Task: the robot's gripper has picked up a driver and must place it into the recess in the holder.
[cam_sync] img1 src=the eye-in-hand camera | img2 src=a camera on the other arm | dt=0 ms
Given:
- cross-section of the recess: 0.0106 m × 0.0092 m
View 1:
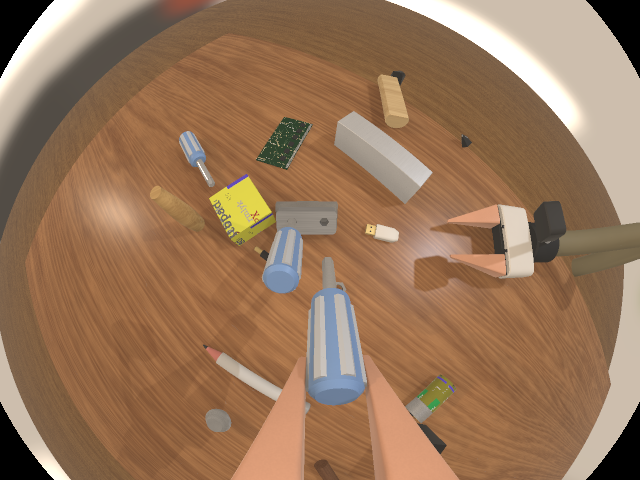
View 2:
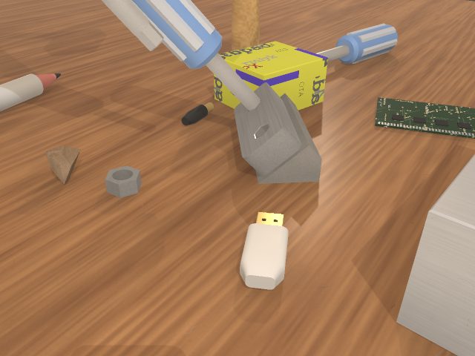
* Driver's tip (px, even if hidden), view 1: [327, 260]
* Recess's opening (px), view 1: [324, 222]
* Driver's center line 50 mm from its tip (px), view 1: [330, 298]
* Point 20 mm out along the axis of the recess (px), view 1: [325, 229]
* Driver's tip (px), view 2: [157, 44]
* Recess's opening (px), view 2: [261, 130]
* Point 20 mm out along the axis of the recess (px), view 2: [237, 105]
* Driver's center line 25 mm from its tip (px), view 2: [118, 2]
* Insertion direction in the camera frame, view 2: [0.65, 0.61, 0.45]
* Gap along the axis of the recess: 69 mm
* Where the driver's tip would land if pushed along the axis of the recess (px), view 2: [250, 138]
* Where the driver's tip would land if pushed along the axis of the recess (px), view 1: [323, 228]

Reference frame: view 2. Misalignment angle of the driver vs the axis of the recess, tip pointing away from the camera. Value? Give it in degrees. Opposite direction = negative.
-1

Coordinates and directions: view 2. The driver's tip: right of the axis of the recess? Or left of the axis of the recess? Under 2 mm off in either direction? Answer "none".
Left

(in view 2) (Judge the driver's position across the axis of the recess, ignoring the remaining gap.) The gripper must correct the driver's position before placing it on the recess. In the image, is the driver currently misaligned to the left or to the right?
To the left
